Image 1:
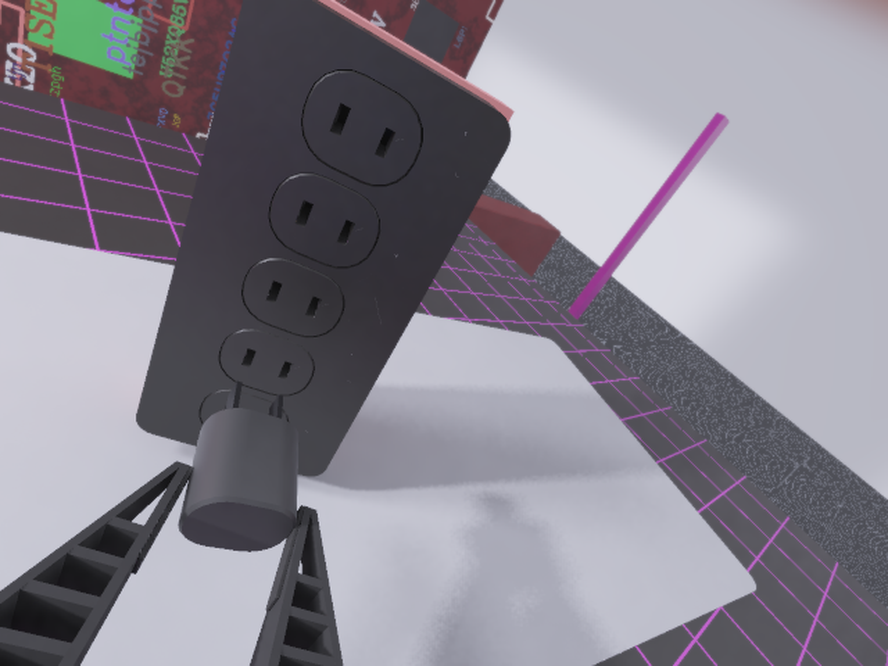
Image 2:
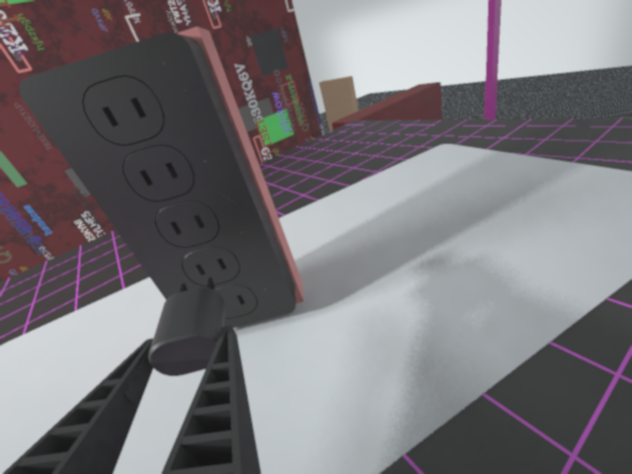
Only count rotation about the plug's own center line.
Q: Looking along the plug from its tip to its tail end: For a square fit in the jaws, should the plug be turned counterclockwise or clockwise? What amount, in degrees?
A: clockwise, 5.6°
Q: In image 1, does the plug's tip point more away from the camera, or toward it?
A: away
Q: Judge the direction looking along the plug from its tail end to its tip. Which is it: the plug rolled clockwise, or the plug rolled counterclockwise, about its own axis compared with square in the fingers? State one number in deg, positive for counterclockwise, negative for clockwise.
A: -5.6
